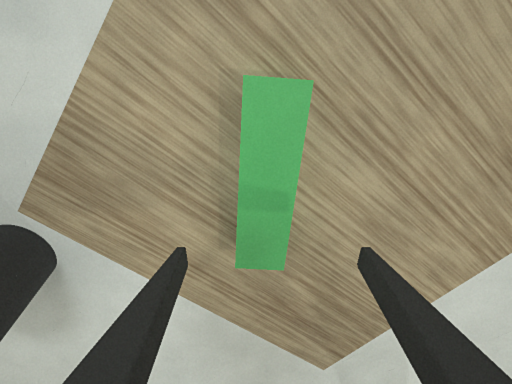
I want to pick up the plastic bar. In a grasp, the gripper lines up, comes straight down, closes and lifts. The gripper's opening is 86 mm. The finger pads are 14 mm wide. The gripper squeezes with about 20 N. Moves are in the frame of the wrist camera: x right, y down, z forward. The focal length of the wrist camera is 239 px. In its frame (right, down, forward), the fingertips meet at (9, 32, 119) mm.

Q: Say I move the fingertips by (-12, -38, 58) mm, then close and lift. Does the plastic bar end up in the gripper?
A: Yes.

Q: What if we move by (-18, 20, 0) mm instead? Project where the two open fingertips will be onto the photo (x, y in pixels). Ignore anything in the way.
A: (150, 296) and (322, 296)

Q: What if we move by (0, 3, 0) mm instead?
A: (187, 261) and (358, 261)

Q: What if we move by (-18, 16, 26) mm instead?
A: (169, 271) and (310, 271)
